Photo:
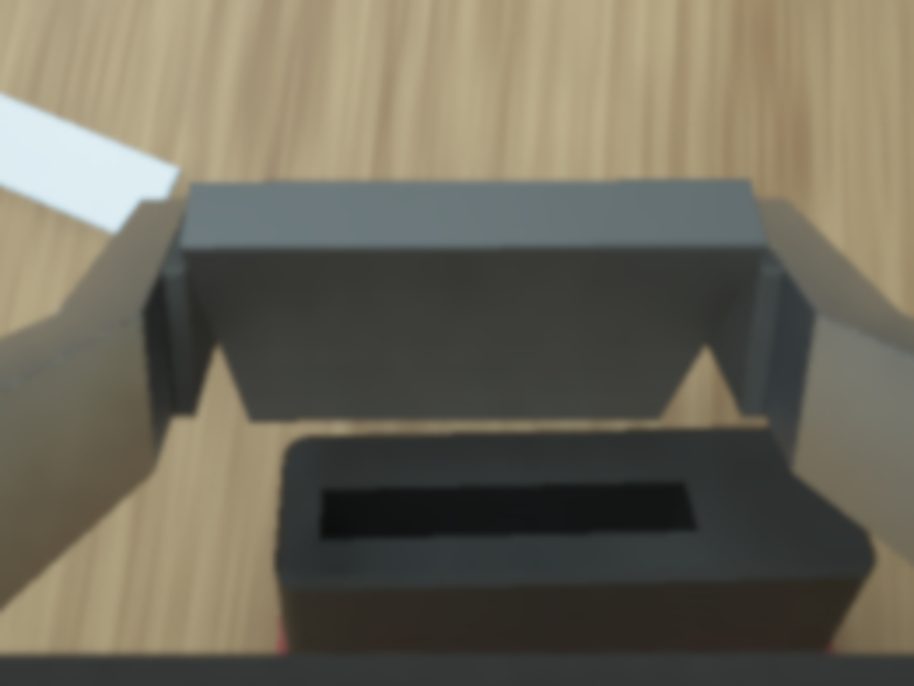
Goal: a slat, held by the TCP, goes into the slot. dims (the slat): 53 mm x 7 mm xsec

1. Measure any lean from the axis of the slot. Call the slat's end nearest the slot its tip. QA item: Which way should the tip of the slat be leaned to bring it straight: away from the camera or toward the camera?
The tip should be leaned 15° toward the camera.
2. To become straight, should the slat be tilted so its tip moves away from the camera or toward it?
It should be tilted so its tip moves toward the camera.
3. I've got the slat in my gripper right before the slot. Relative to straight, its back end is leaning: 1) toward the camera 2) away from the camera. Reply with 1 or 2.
1
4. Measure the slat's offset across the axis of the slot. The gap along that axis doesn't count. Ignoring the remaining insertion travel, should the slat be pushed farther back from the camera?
No.
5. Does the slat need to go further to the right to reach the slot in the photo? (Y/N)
Y
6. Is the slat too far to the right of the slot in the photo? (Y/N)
N
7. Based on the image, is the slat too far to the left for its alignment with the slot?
Yes
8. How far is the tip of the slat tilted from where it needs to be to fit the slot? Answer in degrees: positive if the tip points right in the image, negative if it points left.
-2°
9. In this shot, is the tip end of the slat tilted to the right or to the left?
It's tilted to the left.
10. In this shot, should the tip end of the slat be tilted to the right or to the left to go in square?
It should be tilted to the right.
